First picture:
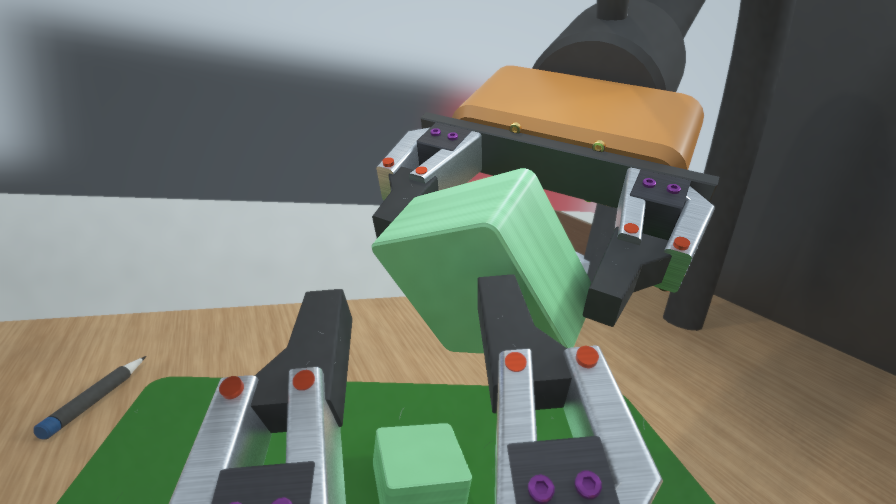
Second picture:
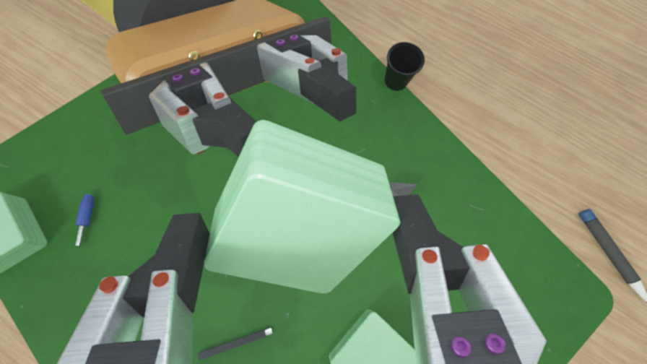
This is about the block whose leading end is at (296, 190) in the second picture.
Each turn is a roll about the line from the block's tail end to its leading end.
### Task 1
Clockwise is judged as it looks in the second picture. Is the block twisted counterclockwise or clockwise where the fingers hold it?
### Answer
clockwise
